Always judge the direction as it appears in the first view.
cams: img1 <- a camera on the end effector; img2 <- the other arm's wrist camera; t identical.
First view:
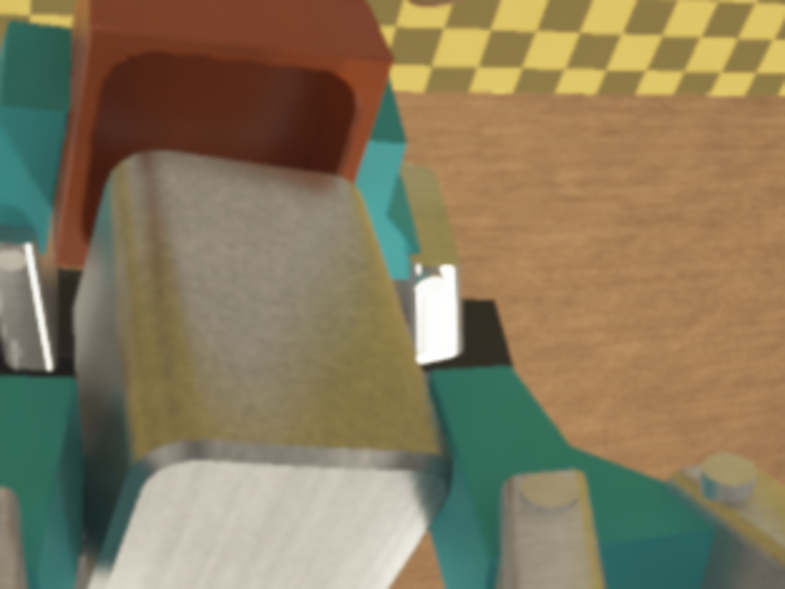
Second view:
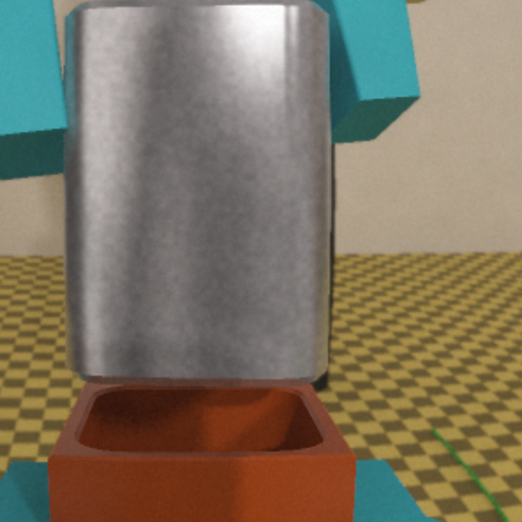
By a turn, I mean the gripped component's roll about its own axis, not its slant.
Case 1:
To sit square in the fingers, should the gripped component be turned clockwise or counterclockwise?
counterclockwise
